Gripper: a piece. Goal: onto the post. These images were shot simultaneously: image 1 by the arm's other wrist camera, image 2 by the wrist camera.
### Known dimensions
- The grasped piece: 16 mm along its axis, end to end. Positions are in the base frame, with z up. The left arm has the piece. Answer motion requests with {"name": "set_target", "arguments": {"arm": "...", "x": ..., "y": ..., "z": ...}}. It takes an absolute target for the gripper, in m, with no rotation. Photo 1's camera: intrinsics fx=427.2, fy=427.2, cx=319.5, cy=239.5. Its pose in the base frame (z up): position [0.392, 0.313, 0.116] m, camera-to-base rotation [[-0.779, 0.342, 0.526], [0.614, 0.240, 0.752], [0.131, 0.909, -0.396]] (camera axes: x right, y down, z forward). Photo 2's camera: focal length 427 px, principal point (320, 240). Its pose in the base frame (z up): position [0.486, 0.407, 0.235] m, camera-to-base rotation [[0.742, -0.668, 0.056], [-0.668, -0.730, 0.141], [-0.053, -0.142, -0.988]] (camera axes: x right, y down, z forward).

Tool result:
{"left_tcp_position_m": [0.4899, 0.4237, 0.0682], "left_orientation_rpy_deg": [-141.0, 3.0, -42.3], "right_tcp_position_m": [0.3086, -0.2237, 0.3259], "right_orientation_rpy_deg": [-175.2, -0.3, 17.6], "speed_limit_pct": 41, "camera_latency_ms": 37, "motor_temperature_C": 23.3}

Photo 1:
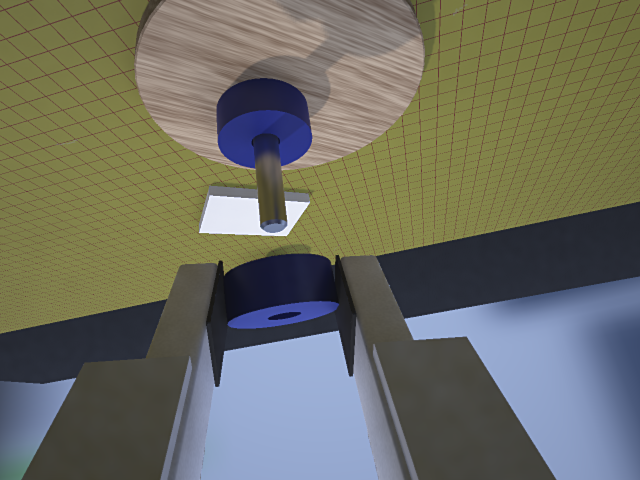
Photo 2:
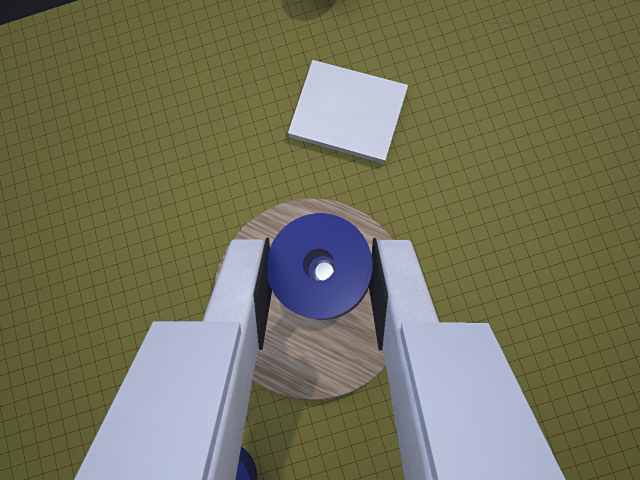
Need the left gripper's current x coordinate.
0.4899 m

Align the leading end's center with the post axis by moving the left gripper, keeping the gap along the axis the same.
{"name": "set_target", "arguments": {"arm": "left", "x": 0.4903, "y": 0.4246, "z": 0.0682}}

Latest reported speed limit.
41%

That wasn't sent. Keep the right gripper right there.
{"name": "set_target", "arguments": {"arm": "right", "x": 0.3086, "y": -0.2237, "z": 0.3259}}
